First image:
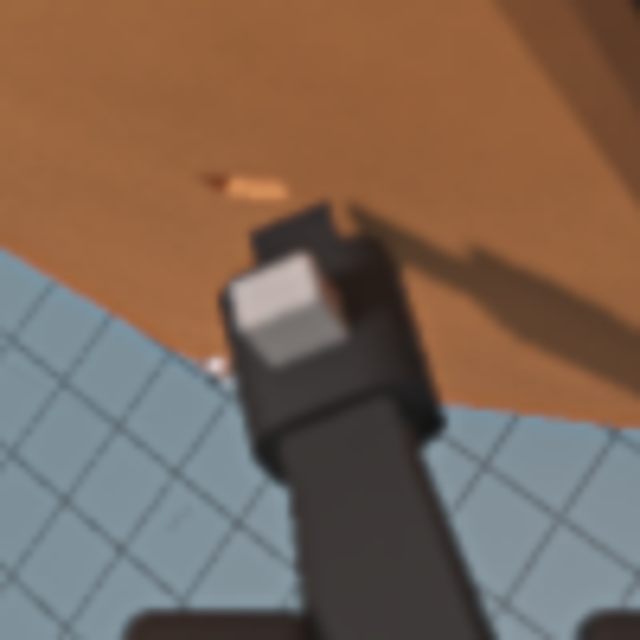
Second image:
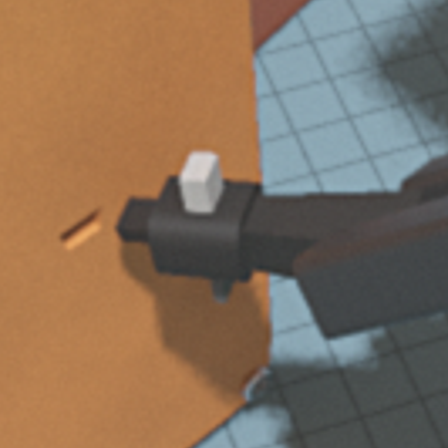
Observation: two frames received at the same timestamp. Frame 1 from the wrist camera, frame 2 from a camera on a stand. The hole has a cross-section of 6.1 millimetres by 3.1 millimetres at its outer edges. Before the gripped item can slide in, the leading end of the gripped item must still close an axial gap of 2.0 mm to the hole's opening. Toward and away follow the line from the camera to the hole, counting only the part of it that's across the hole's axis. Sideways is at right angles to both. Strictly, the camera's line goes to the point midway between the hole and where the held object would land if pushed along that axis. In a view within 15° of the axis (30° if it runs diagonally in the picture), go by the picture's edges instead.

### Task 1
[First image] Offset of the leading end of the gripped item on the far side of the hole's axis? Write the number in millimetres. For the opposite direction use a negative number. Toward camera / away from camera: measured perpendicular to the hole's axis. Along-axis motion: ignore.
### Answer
-2.0
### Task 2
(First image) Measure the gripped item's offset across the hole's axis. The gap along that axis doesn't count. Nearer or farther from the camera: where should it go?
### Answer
farther
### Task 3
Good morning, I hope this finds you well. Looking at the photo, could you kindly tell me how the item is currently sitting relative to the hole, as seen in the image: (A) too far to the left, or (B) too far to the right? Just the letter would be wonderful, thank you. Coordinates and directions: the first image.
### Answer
B
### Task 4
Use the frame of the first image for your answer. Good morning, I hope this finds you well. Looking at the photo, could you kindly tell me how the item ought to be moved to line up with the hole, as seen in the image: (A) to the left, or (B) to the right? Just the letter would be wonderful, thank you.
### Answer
A
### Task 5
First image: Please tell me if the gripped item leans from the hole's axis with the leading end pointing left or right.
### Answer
Left
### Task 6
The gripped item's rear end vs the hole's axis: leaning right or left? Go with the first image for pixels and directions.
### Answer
Right
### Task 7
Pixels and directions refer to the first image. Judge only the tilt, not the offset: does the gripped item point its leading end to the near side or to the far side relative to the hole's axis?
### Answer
Far side
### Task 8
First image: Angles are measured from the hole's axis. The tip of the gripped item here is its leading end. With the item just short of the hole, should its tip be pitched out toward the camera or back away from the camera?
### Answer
Out toward the camera
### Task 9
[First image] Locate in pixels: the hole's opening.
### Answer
(245, 187)
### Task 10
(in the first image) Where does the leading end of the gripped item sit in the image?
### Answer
(295, 224)
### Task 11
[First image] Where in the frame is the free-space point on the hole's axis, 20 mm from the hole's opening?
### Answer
(154, 518)
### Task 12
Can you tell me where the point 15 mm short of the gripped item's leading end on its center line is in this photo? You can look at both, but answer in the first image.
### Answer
(352, 444)
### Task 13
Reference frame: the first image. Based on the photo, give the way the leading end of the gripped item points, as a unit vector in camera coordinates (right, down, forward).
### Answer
[-0.26, -0.74, 0.62]
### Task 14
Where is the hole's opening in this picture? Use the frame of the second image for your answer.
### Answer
(83, 229)
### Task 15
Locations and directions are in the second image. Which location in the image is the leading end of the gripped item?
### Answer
(123, 220)
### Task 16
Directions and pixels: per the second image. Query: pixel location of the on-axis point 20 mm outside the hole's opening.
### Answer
(208, 335)
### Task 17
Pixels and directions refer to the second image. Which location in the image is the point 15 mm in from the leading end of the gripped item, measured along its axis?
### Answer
(256, 232)
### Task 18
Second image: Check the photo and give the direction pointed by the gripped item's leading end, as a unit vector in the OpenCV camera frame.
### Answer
[-0.97, -0.10, 0.24]
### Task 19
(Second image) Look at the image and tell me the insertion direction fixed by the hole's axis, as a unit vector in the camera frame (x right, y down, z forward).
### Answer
[-0.70, -0.57, 0.42]
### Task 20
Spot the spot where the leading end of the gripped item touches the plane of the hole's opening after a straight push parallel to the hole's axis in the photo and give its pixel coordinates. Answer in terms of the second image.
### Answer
(111, 210)
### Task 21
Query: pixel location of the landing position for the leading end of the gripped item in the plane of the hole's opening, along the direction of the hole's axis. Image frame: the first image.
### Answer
(303, 192)
